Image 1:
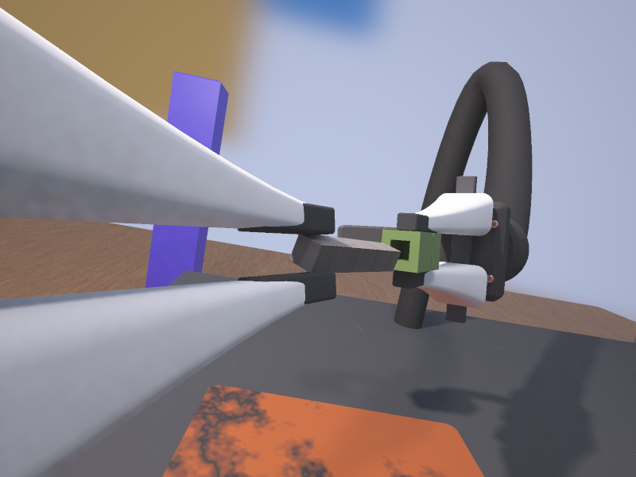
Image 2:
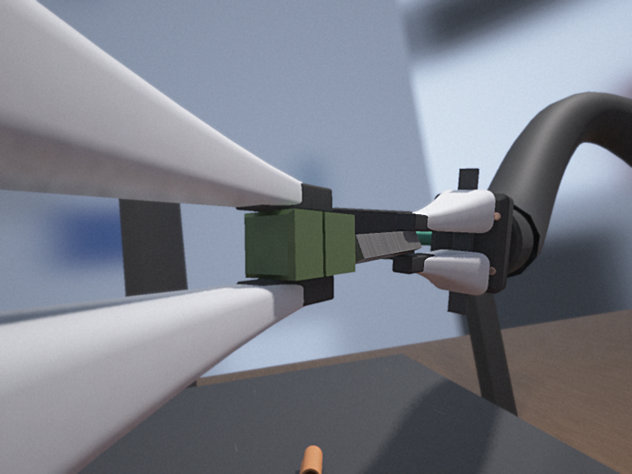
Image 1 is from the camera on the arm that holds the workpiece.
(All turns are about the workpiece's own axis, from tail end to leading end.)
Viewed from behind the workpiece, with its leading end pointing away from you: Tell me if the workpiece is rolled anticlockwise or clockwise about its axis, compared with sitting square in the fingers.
Clockwise

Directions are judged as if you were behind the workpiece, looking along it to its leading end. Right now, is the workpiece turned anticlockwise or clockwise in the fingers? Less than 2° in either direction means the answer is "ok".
Clockwise

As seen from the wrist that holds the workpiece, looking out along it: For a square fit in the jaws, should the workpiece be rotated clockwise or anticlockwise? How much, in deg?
26° anticlockwise

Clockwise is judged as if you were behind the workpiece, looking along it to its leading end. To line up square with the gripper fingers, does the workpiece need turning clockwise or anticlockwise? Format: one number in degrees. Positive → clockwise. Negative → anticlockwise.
-26

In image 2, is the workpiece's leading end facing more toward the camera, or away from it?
Toward
